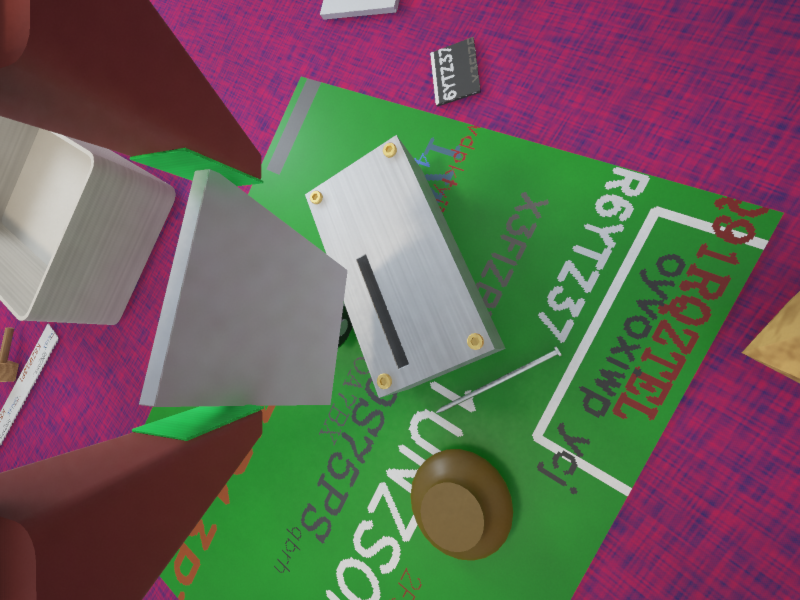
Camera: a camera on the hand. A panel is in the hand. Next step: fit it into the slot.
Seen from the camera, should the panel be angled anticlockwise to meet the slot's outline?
Yes

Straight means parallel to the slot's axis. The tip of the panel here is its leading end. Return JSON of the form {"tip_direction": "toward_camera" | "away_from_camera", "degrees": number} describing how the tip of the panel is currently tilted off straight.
{"tip_direction": "away_from_camera", "degrees": 3}

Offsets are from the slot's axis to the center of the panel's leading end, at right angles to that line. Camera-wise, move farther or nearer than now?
Nearer

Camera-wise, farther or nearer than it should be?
Farther

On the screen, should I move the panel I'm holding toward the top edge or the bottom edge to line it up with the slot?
top

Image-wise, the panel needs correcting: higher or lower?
Higher

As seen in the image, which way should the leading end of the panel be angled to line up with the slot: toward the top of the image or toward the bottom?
top

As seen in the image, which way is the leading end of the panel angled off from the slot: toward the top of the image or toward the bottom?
bottom

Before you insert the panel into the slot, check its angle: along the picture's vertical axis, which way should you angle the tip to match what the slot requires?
Up
